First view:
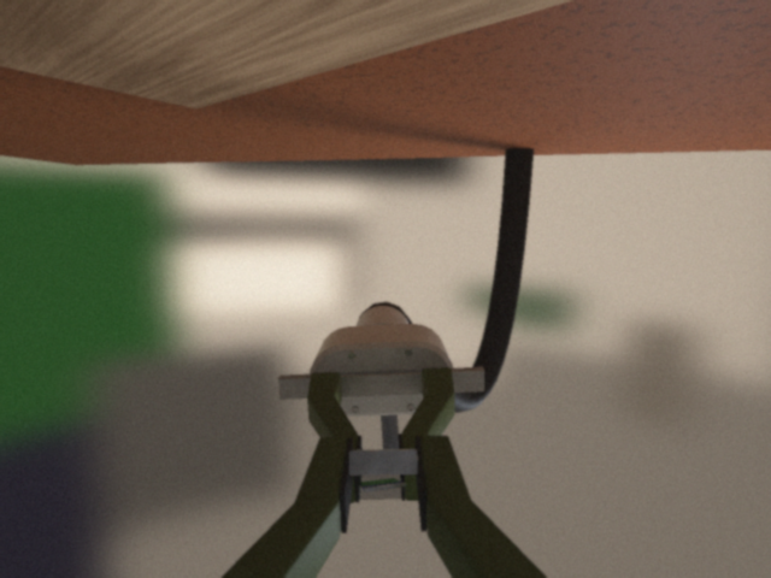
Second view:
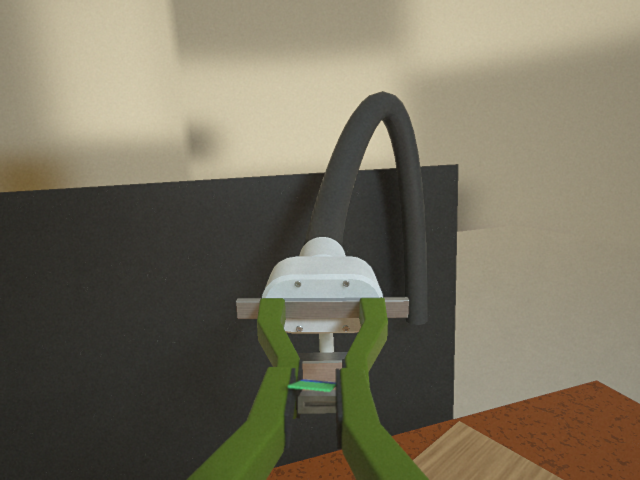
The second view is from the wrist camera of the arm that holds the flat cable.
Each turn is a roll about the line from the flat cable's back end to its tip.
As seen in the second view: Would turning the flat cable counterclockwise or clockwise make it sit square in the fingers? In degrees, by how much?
4° counterclockwise
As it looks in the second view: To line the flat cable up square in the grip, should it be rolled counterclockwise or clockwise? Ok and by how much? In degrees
4° counterclockwise
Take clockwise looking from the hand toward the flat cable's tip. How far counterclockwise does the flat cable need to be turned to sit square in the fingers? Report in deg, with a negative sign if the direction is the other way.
4
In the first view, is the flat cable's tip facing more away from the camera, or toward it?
toward
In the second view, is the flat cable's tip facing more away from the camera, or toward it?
away
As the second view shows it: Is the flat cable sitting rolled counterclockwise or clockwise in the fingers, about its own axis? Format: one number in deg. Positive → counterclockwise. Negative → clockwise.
-4
